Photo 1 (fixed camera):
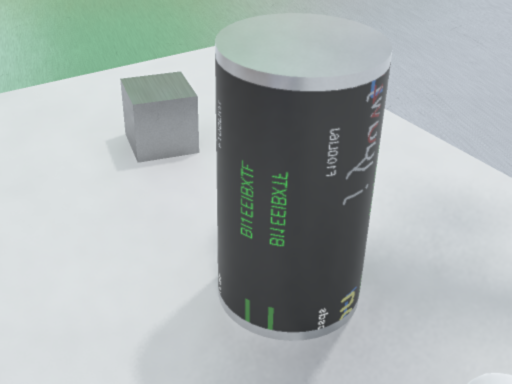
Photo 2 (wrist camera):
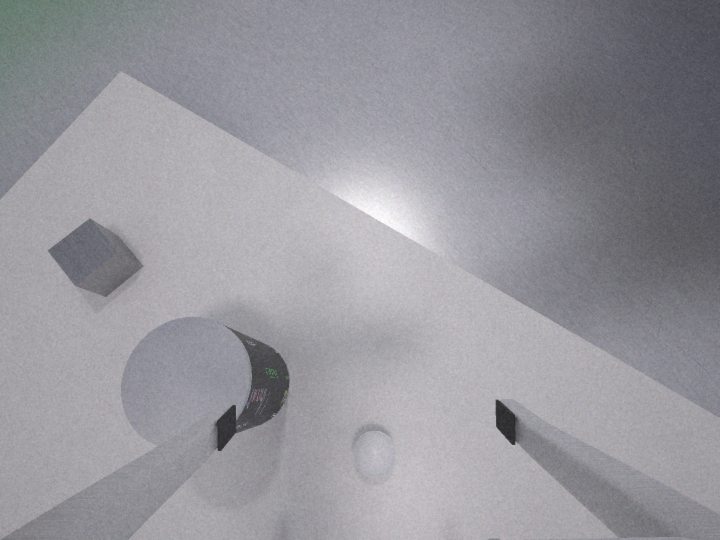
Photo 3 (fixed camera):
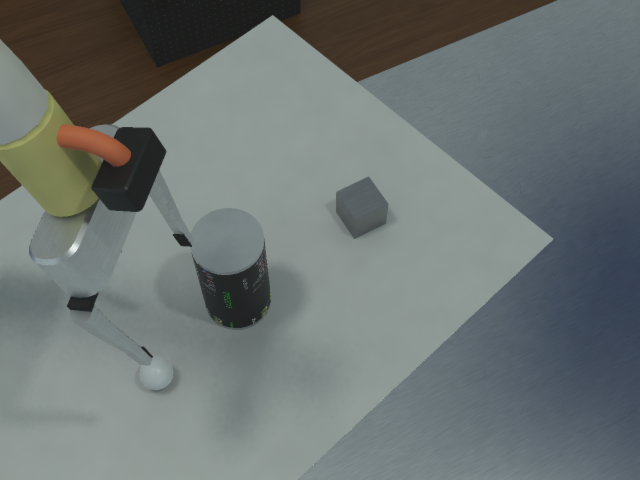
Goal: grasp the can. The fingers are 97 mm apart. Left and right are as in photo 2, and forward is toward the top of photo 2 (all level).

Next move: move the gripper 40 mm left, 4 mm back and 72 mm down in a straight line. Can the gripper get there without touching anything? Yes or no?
No
